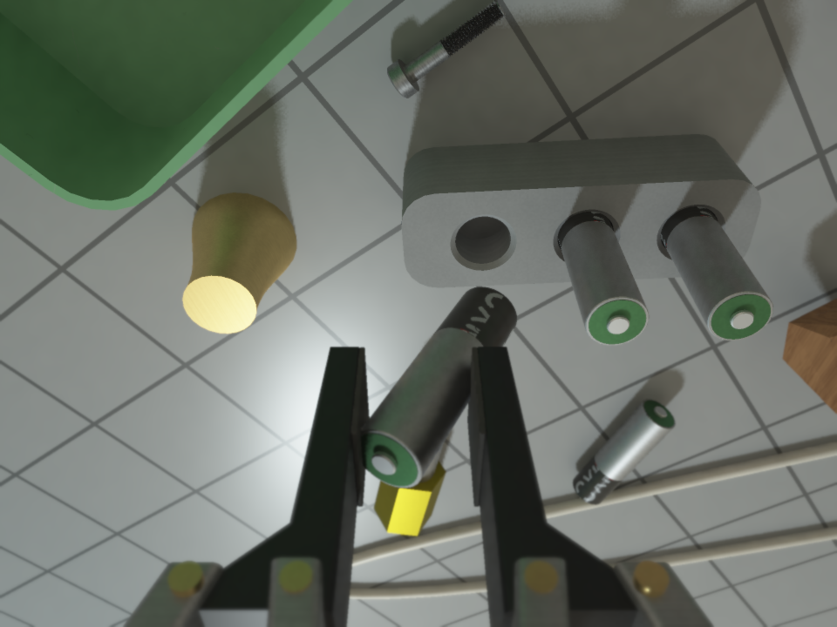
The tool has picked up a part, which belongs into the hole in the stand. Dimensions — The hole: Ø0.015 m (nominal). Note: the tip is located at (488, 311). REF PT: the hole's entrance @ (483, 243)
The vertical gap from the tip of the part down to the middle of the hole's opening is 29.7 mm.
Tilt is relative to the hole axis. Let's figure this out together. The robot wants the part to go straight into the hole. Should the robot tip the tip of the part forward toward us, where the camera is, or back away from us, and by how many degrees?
Forward toward us, 5 degrees.
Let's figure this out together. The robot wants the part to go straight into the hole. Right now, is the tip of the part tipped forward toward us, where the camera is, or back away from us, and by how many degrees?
Back away from us, 5 degrees.
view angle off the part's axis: 41°
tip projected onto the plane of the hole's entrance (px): (479, 243)
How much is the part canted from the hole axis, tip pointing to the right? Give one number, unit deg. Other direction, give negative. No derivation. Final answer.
26
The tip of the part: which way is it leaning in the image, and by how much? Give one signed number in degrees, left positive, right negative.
-26°
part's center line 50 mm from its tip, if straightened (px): (511, 485)
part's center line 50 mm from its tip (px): (386, 460)
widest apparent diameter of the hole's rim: 56 px
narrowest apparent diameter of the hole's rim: 47 px
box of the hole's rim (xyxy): [455, 219, 511, 266]
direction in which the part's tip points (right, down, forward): [0.45, -0.55, 0.71]
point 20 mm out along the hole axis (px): (489, 287)
